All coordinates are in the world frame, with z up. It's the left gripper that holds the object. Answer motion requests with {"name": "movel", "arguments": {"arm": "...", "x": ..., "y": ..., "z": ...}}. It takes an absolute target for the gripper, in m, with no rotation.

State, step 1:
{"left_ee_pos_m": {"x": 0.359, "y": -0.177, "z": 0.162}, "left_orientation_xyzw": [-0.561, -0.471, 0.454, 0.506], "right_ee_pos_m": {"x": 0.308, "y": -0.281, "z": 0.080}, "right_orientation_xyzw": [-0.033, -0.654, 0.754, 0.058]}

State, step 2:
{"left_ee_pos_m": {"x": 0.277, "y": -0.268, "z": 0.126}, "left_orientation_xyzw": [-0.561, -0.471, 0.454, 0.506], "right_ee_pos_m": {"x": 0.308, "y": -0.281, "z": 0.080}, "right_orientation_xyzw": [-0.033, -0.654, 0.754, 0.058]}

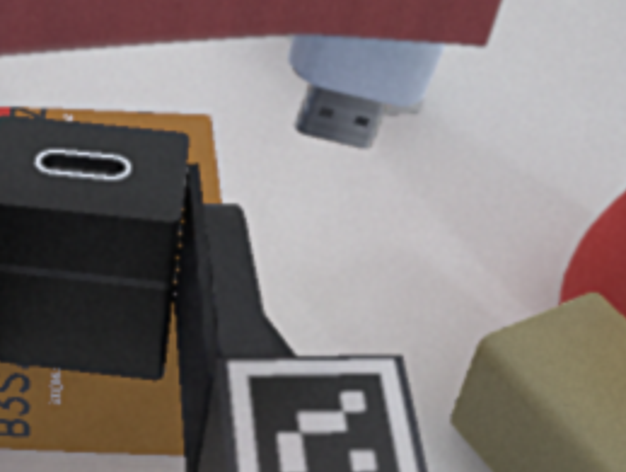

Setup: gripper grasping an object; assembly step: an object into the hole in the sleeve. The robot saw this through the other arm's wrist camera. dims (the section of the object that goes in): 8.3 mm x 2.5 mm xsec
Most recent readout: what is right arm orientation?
[-0.033, -0.654, 0.754, 0.058]

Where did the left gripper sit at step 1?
{"x": 0.359, "y": -0.177, "z": 0.162}
